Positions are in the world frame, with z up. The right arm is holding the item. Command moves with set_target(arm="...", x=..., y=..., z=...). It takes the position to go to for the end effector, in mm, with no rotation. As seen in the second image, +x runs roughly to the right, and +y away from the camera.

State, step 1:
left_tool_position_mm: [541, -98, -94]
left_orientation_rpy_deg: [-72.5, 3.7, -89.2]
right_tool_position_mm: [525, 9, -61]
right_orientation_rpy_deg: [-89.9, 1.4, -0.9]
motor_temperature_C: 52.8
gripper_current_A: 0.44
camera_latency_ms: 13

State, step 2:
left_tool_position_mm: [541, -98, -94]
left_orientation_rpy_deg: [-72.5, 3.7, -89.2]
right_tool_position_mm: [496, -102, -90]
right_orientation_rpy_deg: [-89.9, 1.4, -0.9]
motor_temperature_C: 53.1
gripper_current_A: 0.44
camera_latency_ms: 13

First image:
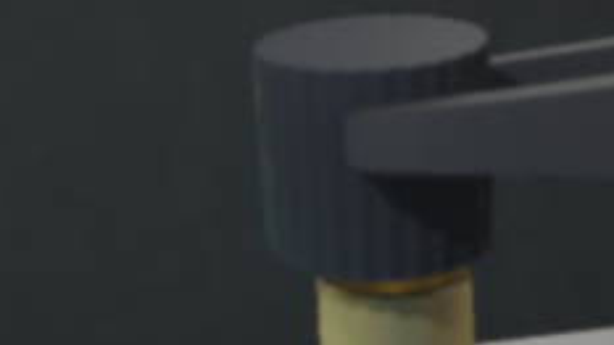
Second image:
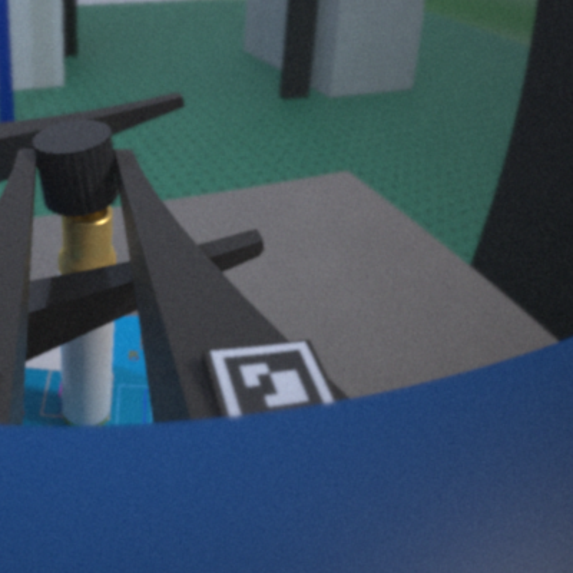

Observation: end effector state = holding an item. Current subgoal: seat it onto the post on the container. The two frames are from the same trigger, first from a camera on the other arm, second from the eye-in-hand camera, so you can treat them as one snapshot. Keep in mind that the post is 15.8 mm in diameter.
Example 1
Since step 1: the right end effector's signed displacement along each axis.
[-29, -111, -29]
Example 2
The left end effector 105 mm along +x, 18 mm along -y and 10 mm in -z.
set_target(arm="left", x=646, y=-116, z=-104)
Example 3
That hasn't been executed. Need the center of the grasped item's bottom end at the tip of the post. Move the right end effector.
set_target(arm="right", x=498, y=-103, z=-95)
